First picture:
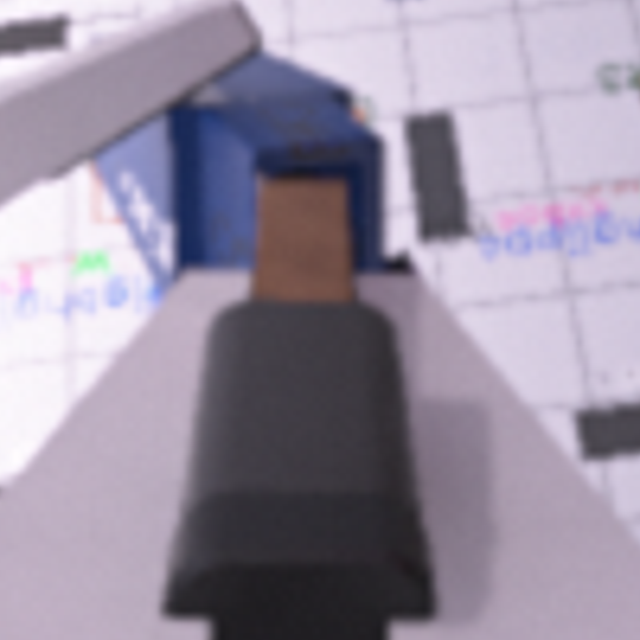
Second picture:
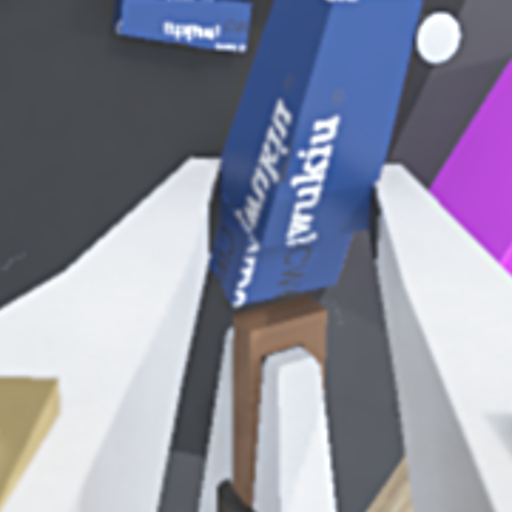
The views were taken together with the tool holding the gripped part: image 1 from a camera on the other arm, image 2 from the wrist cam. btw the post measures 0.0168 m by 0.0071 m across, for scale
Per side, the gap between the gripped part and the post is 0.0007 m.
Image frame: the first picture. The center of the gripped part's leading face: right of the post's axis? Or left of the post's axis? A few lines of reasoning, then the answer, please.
Leading end at (321, 261), post at (302, 277)
Gap along the axis ≈ 7.8 mm
Pushed straight on, it lands at (322, 290)
Its miss has a component of 19.3 px right
Scale that way ≈ 11.73 px/mm
Offset = 19.3 / 11.73 = 1.6 mm
=> Right
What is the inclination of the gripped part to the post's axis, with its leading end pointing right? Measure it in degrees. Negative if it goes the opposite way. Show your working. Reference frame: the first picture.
Leading end at (321, 261)
50 mm back along its center line: (172, 118)
If it were straight, that would be at (318, 125)
The difference has a component of 145.6 px left
At about 8.86 px/mm, that's 145.6 / 8.86 = 16.4 mm
Its rear end leans asin(16.4 / 50) = 19° that way, so its leading end points right
=> 19
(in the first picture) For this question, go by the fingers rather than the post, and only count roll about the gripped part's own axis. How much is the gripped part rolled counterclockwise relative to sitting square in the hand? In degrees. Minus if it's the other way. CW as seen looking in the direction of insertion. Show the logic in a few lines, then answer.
Across its leading end, its midline runs from (253, 271) to (387, 252)
Square in the fingers, that would run from (263, 303) to (378, 220)
So it's rolled about 30° counterclockwise
=> 30
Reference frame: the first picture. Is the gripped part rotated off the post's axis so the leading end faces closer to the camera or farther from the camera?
Farther
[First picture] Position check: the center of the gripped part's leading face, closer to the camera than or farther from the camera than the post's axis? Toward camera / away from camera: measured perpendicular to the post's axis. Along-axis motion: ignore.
Farther
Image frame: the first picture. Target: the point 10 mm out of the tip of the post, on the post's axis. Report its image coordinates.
(303, 241)
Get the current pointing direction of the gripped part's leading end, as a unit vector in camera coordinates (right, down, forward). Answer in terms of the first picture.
[0.33, 0.27, -0.90]
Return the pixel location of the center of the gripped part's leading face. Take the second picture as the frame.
(271, 272)
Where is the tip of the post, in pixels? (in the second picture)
(280, 312)
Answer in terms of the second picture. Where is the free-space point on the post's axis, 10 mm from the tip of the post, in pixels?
(281, 263)
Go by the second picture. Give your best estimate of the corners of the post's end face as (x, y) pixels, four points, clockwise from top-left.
(232, 315), (307, 294), (327, 309), (251, 331)
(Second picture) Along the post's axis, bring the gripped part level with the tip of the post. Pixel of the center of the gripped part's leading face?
(270, 310)
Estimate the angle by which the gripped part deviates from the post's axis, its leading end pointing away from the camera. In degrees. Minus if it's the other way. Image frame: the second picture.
16
